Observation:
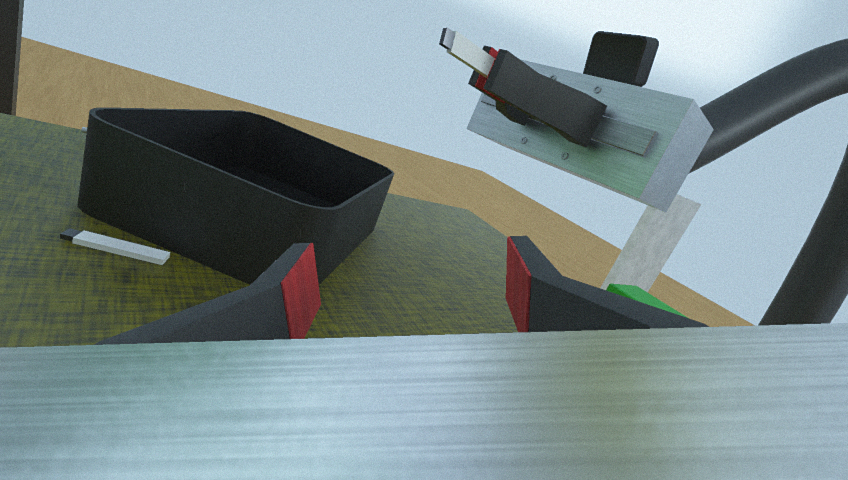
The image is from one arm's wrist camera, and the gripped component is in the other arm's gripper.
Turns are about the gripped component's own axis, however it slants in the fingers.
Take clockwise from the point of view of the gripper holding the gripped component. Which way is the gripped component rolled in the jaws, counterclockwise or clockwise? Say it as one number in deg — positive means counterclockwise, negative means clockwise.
-11

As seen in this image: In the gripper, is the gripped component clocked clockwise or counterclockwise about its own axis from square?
counterclockwise

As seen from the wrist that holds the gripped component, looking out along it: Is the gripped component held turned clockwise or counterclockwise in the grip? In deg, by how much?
clockwise, 11°

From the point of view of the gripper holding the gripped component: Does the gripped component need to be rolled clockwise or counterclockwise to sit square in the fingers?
counterclockwise
